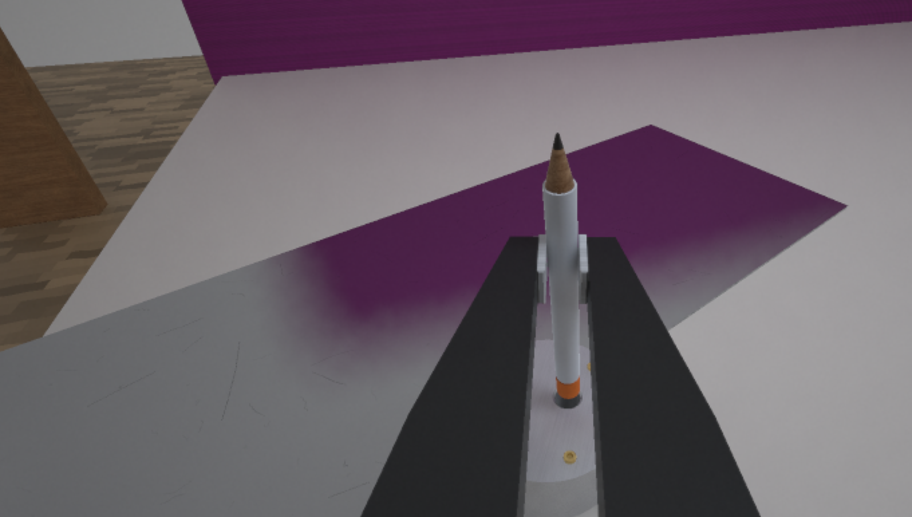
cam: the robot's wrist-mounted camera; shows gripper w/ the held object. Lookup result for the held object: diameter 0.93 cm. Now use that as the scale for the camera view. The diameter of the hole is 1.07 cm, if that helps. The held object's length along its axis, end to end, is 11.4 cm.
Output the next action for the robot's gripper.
Tilt the held object's top 2.4° right and 5.7° to the far side, pivoting on its leading end. Shift the held object 4 mm to the far side. Then push it straight in.
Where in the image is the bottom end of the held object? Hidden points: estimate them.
(568, 389)
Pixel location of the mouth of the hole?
(567, 396)
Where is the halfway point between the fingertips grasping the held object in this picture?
(562, 249)
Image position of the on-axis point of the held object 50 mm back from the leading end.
(564, 306)
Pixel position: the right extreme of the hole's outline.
(580, 396)
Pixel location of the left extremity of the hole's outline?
(554, 395)
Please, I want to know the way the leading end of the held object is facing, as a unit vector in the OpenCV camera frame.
[0.04, 0.75, 0.66]
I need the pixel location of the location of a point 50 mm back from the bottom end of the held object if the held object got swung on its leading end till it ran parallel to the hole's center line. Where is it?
(571, 295)
